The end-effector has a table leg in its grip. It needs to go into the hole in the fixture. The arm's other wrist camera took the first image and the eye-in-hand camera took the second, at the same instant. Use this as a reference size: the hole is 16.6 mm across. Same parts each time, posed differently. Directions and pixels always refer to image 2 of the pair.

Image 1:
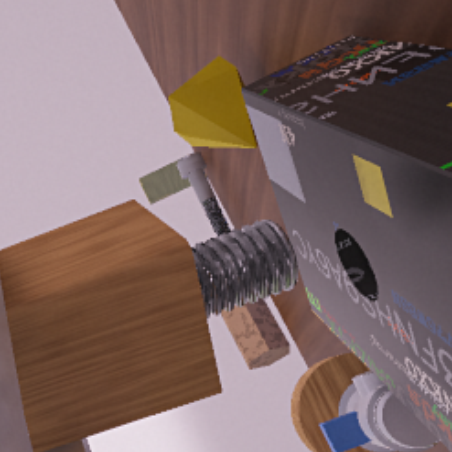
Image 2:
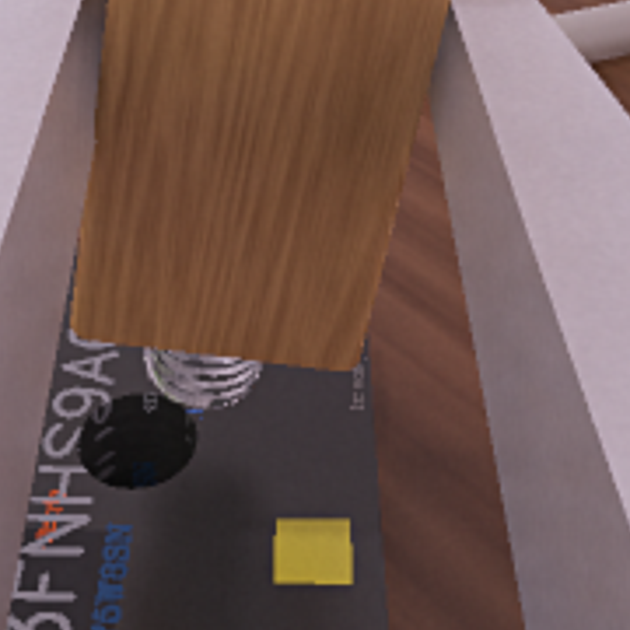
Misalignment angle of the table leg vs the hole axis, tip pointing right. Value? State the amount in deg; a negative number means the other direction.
-7

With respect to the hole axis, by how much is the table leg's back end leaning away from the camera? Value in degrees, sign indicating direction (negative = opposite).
-8

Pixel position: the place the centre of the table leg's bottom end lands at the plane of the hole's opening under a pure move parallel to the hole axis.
(204, 435)

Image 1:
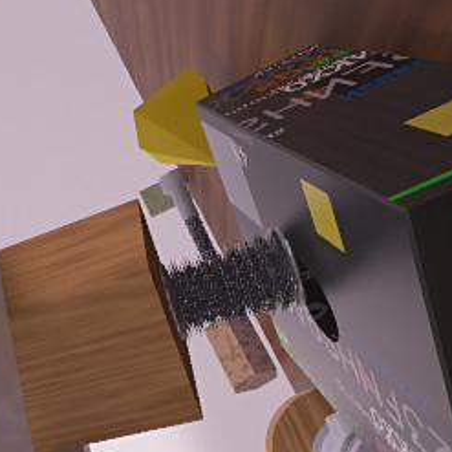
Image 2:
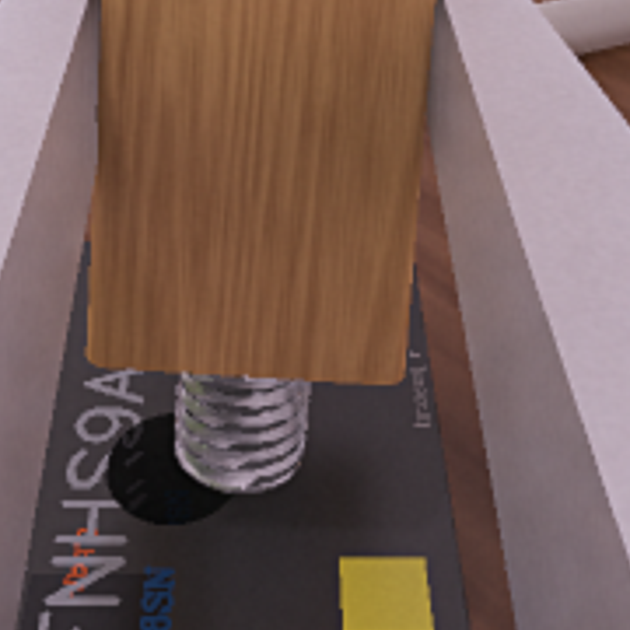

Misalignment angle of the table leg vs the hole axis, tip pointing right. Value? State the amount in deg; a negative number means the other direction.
-4

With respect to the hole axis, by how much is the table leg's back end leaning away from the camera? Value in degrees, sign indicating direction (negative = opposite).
9

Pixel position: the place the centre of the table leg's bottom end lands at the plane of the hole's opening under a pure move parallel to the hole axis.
(239, 458)

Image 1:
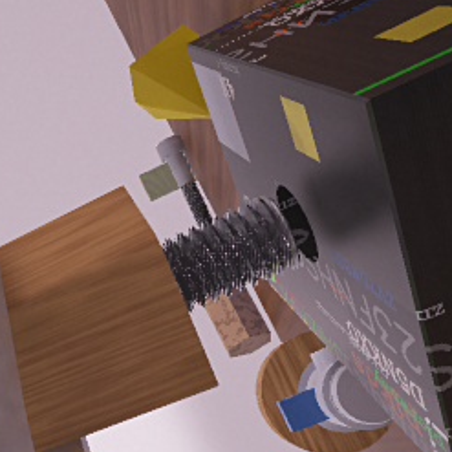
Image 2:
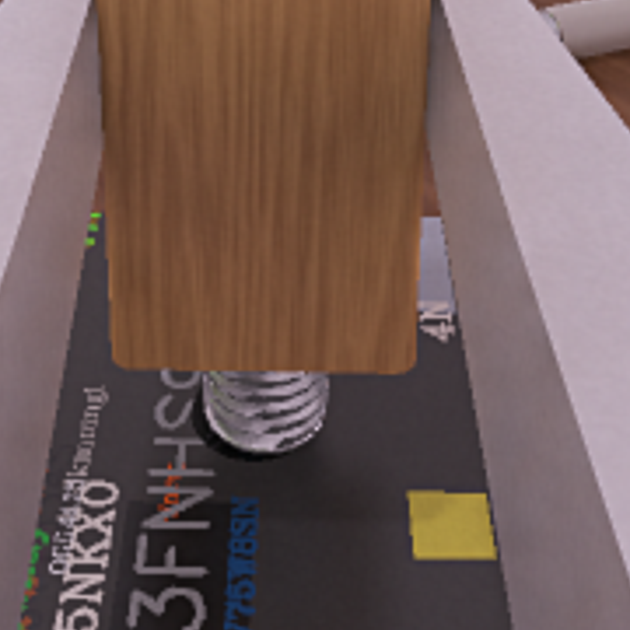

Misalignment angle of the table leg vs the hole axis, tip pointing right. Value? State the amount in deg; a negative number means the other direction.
0

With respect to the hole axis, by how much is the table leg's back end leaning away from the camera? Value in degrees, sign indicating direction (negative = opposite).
0

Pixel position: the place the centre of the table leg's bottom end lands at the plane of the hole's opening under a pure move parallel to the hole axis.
(266, 430)

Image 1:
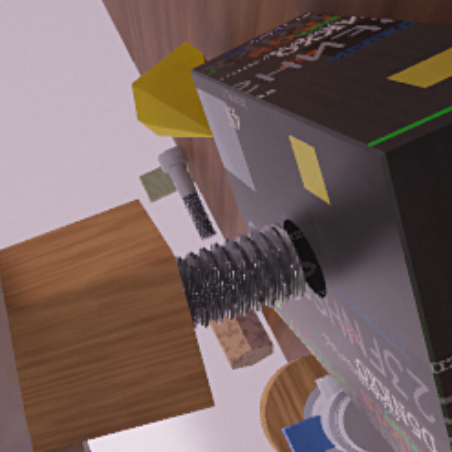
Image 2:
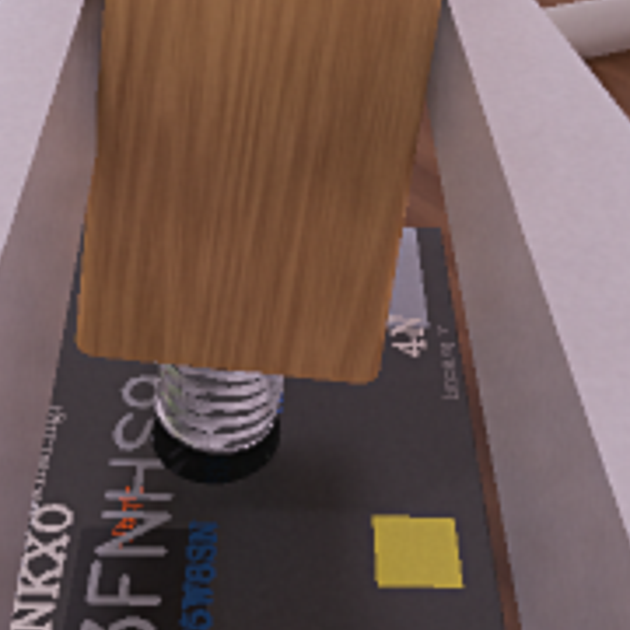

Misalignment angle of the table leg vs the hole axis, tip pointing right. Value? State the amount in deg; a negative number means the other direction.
-6

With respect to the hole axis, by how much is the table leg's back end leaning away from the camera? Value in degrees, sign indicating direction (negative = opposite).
0

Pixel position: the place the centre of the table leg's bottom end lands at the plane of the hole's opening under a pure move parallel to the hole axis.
(216, 420)

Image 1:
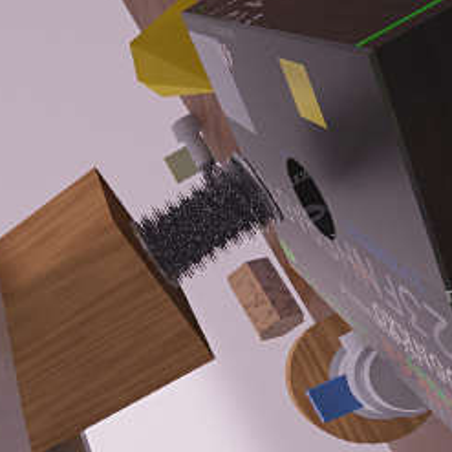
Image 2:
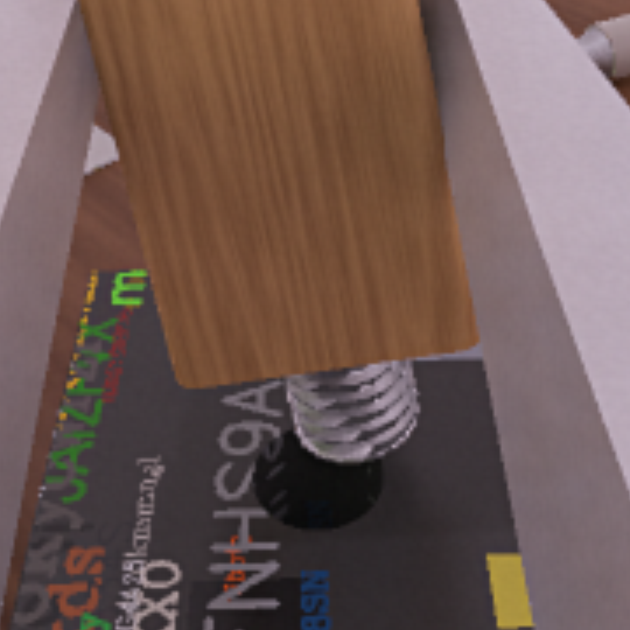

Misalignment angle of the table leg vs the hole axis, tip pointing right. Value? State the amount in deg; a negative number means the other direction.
7

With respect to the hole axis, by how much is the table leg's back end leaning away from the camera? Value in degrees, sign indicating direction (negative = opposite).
2

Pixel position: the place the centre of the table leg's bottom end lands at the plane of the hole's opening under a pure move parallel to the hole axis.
(360, 454)

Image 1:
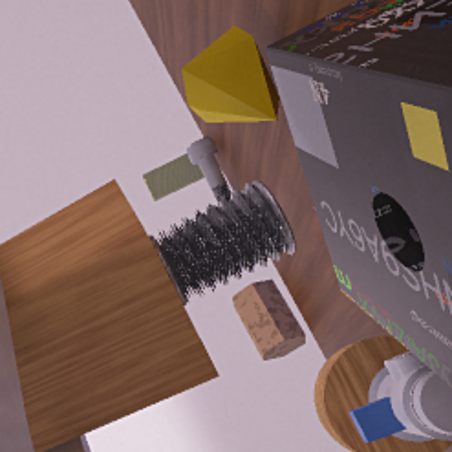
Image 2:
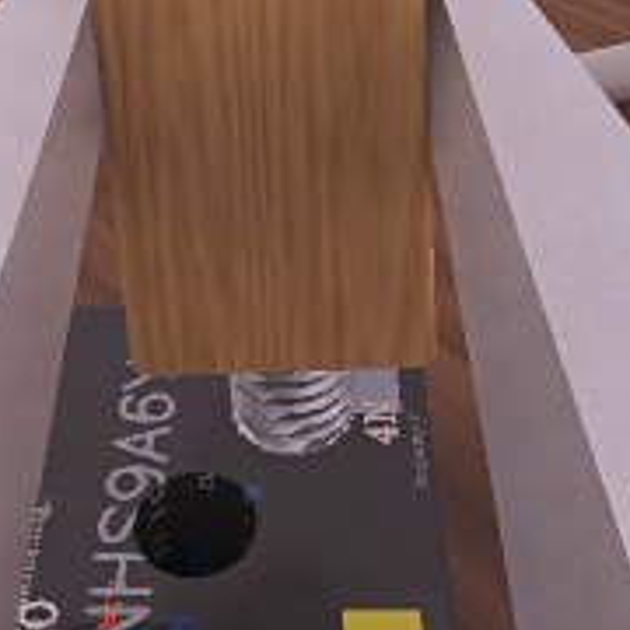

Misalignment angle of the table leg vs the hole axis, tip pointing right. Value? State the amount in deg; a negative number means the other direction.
3

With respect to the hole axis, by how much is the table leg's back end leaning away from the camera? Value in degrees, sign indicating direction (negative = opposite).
1

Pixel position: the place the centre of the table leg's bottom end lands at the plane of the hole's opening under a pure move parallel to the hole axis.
(294, 516)
